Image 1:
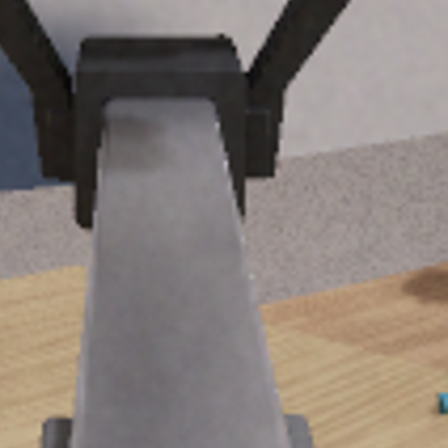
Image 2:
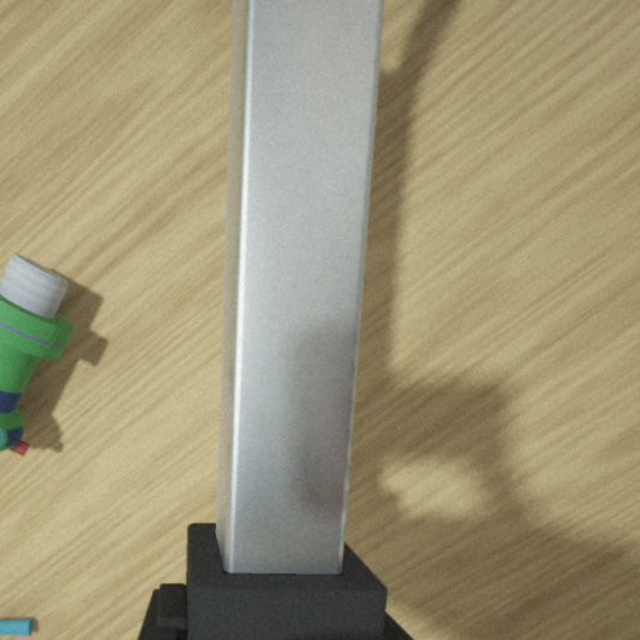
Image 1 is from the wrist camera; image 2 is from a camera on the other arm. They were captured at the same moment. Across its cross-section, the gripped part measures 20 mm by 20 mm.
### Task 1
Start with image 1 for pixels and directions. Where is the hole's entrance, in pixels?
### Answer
(159, 152)
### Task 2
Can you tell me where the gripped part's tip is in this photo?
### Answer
(159, 152)
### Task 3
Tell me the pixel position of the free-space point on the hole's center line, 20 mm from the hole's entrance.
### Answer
(161, 188)
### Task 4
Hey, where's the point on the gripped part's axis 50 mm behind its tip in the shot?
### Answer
(165, 257)
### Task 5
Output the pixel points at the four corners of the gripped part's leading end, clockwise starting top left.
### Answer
(104, 100), (215, 99), (213, 202), (105, 202)
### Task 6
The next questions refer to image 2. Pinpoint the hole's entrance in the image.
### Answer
(272, 551)
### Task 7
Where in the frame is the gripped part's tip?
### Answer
(272, 550)
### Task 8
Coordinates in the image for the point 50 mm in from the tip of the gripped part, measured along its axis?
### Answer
(287, 271)
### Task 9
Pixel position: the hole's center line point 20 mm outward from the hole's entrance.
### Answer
(278, 445)
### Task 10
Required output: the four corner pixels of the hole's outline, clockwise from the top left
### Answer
(214, 531), (312, 532), (345, 575), (223, 574)
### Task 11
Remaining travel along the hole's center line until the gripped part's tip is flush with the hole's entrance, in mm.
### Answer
0.2 mm
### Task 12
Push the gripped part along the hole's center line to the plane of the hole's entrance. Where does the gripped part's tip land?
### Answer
(272, 551)
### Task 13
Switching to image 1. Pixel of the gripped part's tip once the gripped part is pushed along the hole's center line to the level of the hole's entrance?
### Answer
(159, 152)
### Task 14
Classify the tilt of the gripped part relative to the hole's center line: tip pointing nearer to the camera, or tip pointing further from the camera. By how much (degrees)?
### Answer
0.0 deg
